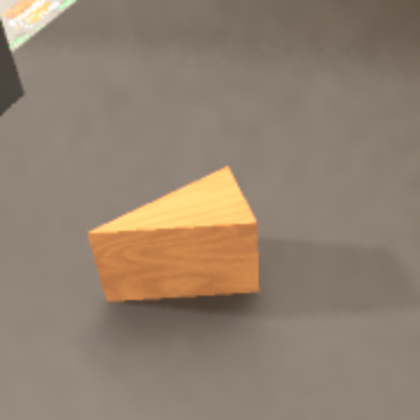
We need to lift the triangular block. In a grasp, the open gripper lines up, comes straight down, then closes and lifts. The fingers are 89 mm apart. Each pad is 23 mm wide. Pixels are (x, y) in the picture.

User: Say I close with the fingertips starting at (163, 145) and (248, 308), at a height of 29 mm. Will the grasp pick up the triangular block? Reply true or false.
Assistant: true
